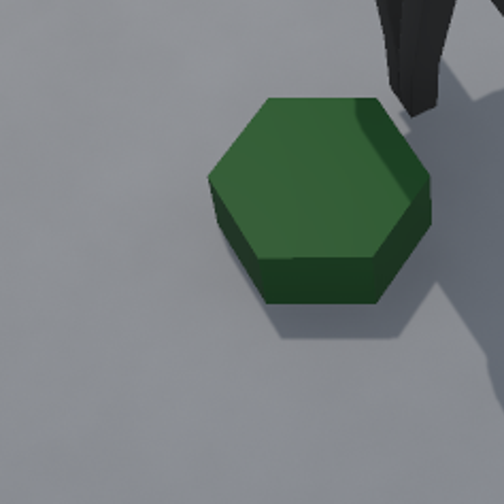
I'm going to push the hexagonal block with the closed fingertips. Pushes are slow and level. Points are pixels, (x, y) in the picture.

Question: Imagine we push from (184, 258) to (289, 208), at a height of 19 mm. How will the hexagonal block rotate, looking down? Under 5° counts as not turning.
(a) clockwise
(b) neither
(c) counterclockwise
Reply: b
